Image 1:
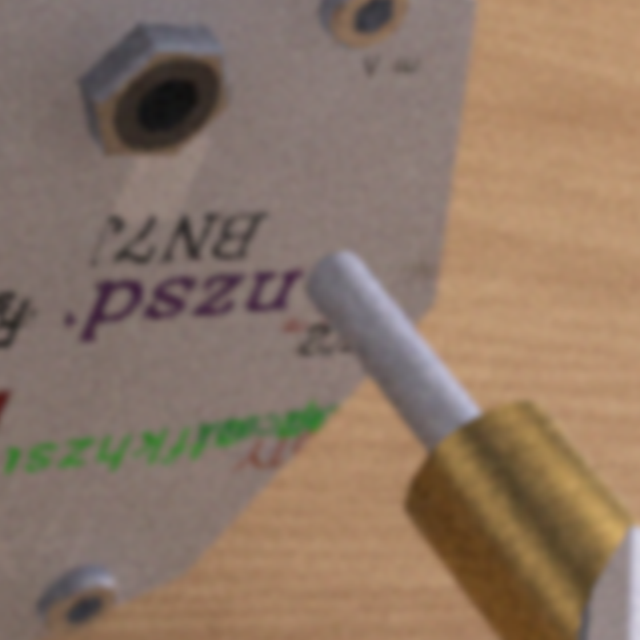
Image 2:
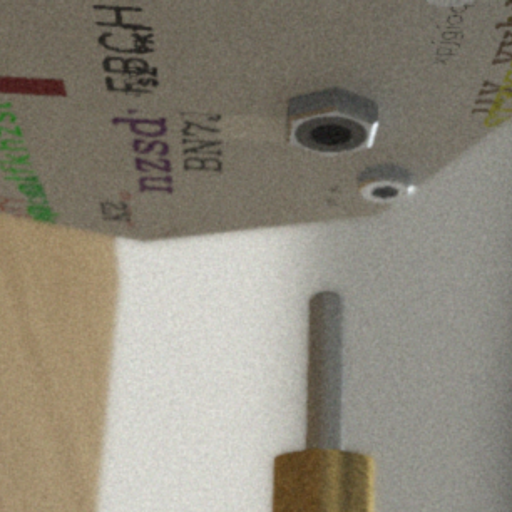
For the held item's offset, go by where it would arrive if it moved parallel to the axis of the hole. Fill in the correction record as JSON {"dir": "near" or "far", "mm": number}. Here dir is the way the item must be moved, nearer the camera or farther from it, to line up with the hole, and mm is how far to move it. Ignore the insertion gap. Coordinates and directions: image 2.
{"dir": "near", "mm": 2}

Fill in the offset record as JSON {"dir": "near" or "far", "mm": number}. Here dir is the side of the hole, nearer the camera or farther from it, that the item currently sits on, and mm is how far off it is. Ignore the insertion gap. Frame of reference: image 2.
{"dir": "far", "mm": 2}
